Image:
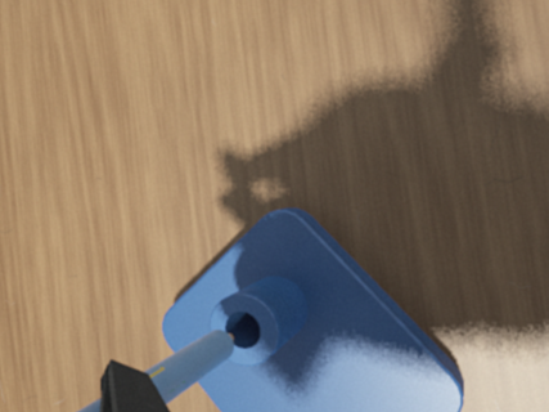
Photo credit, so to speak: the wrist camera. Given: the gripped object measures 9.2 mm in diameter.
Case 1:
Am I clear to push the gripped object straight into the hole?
Yes. It's lined up and straight, so slide it straight in.
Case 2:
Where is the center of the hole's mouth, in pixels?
[242, 330]
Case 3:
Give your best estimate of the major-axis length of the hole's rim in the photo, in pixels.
39
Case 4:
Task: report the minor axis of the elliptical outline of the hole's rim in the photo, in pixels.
34
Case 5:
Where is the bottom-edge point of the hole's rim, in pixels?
[242, 348]
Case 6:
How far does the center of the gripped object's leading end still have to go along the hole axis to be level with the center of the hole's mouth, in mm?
11 mm
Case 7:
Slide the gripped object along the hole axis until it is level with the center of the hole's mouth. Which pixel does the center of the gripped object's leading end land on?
[243, 328]
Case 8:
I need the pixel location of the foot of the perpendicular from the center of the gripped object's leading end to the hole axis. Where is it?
[231, 337]
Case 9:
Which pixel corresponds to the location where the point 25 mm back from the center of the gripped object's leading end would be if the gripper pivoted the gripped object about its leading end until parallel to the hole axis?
[202, 356]
